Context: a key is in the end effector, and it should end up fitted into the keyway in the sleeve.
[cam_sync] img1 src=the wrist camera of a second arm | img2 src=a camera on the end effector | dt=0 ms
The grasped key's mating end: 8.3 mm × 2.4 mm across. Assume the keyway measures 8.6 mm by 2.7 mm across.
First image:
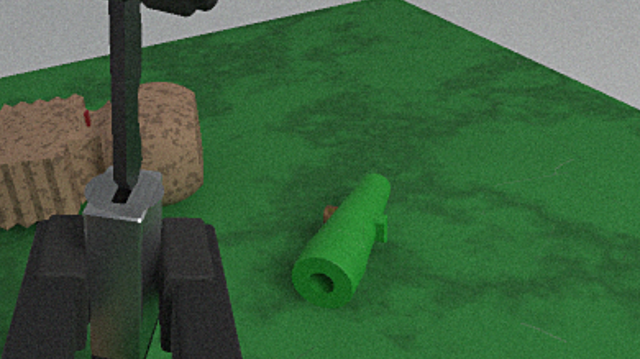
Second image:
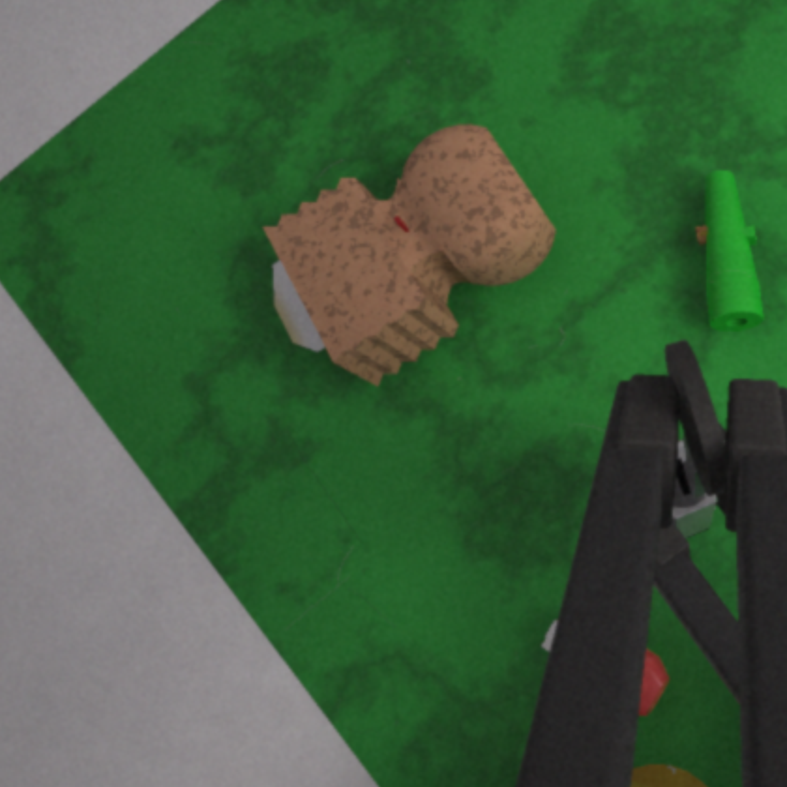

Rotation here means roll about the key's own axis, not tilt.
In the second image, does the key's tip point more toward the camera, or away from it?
away
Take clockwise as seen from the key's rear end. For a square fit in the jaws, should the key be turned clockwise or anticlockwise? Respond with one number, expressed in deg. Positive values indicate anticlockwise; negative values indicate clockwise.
-20
